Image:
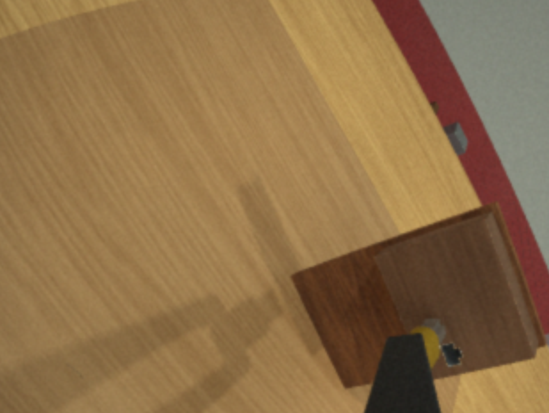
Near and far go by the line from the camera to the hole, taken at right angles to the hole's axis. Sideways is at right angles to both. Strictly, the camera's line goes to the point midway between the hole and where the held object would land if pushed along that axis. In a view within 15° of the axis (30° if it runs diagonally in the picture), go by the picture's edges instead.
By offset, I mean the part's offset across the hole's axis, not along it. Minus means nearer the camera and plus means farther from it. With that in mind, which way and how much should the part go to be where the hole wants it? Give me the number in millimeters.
+10.7 mm
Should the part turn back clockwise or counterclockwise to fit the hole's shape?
counterclockwise
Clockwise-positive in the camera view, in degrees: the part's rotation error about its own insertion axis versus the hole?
15°
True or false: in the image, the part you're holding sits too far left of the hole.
True
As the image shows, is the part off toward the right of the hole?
No
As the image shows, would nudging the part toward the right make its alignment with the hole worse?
No
